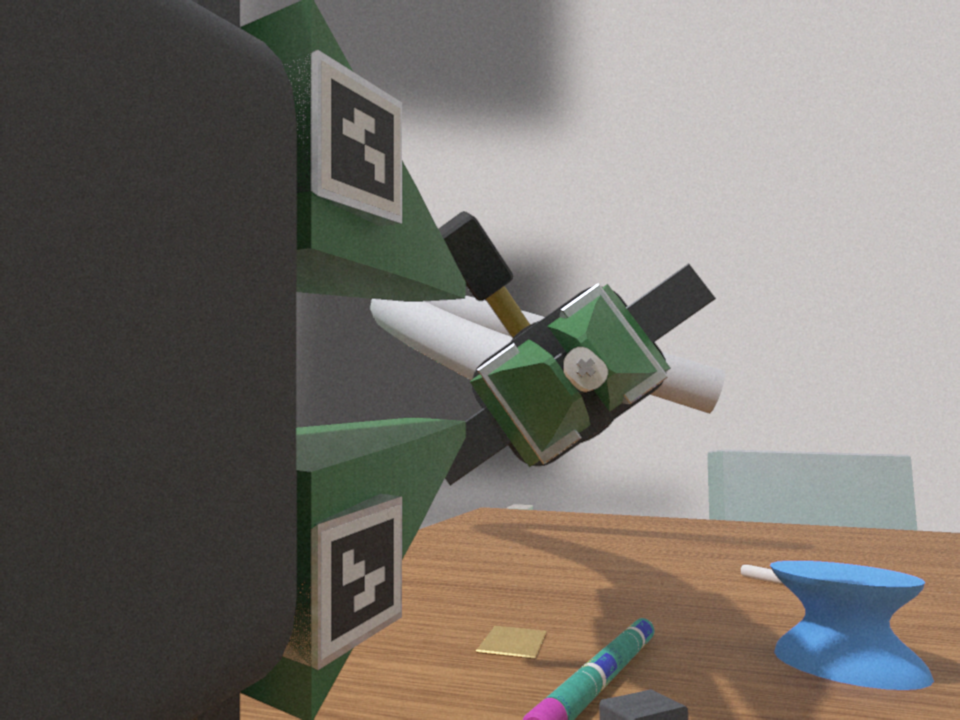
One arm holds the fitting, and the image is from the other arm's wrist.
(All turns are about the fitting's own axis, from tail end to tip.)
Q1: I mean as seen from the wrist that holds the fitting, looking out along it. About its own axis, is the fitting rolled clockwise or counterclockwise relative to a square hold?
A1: clockwise
